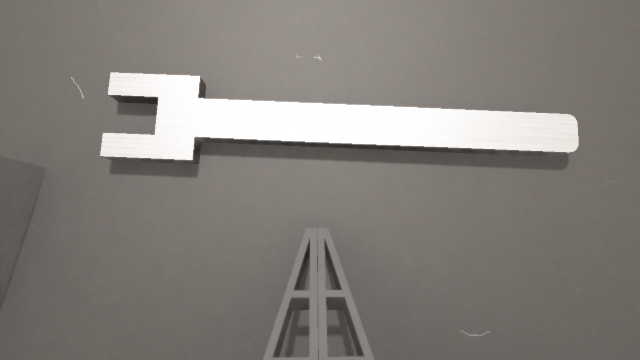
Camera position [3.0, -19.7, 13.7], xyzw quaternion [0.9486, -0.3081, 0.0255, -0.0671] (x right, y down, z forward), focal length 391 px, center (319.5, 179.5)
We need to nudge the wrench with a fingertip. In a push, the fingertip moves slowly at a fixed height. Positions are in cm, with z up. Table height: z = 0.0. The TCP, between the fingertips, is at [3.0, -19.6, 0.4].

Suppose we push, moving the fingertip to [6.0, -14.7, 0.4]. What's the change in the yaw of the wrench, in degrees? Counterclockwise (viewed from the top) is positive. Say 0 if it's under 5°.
-9

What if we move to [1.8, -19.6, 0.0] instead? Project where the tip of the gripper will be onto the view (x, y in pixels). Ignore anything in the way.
[289, 254]
